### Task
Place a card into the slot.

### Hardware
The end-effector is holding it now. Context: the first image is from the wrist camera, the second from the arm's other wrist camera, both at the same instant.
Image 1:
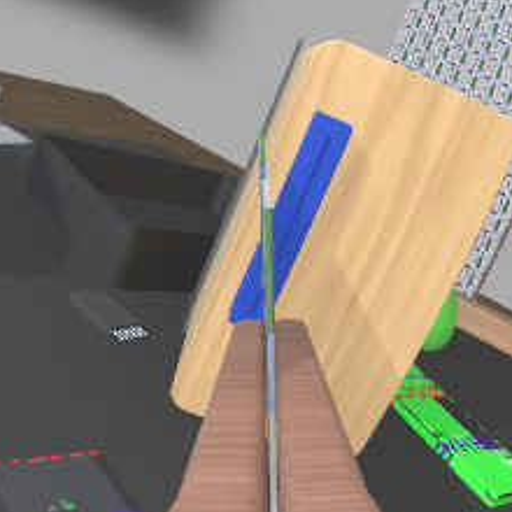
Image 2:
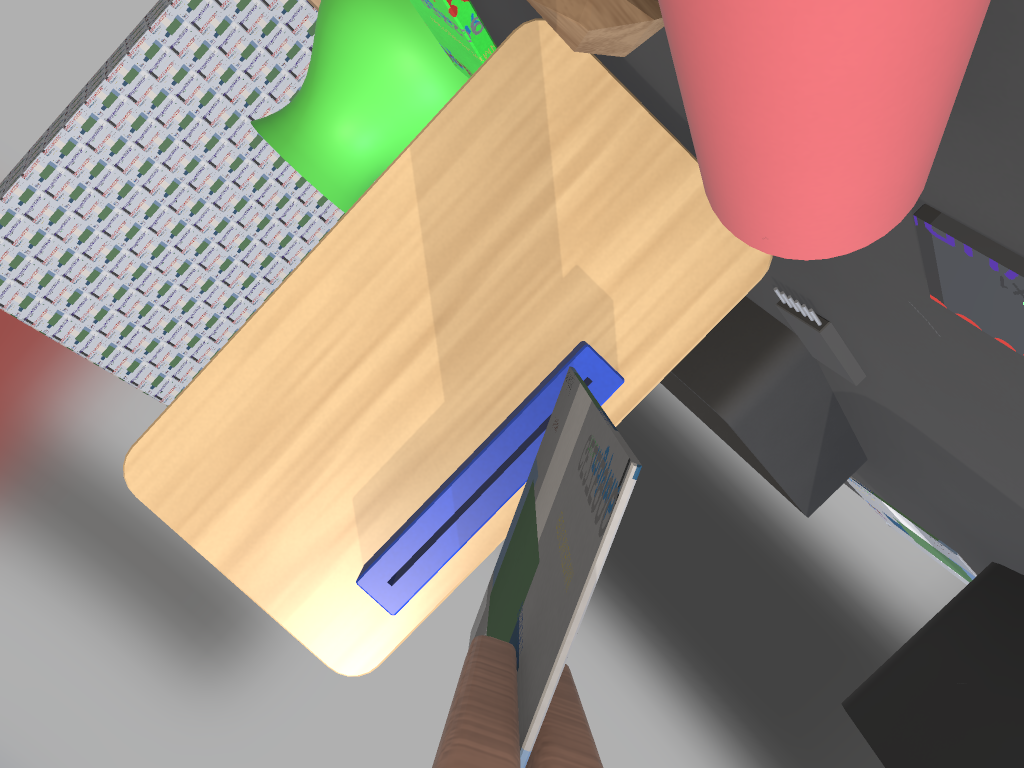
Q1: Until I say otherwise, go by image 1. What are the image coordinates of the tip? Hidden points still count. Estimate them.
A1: (262, 226)
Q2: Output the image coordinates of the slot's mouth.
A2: (289, 229)
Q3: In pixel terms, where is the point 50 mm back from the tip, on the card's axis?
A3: (266, 300)
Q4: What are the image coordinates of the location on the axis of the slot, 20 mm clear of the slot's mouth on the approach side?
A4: (292, 253)
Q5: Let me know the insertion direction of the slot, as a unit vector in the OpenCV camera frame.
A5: [0.00, -0.13, 0.99]
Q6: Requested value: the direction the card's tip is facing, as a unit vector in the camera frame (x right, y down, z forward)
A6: [-0.02, -0.13, 0.99]
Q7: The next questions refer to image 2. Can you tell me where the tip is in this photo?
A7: (521, 501)
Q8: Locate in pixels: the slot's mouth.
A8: (488, 483)
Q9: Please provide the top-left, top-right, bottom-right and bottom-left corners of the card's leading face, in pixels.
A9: (566, 373), (571, 374), (477, 626), (473, 624)
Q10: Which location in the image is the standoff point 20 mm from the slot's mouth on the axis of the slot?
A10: (485, 513)
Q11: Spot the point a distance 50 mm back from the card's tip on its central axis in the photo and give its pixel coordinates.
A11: (522, 600)
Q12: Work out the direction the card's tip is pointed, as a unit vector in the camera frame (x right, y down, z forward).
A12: [0.01, -0.11, 0.99]
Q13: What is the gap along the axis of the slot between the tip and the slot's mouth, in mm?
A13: 0 mm
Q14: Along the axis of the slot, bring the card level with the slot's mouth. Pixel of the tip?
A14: (521, 501)
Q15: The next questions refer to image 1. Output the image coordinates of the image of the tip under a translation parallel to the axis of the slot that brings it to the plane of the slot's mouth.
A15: (262, 226)
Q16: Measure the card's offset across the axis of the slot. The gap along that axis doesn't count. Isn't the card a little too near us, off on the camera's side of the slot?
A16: Yes
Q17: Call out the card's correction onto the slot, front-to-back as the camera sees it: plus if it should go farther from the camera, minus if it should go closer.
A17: +2 mm
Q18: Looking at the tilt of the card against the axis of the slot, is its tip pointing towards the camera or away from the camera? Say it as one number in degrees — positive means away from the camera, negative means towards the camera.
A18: 0
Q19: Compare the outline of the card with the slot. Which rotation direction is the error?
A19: Counterclockwise
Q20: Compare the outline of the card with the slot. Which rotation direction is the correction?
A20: Clockwise
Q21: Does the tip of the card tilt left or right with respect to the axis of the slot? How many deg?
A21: Left, 1°
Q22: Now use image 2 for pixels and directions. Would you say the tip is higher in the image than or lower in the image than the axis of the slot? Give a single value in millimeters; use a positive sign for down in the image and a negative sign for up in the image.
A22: 3
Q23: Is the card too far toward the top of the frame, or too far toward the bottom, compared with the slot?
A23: Too far toward the bottom
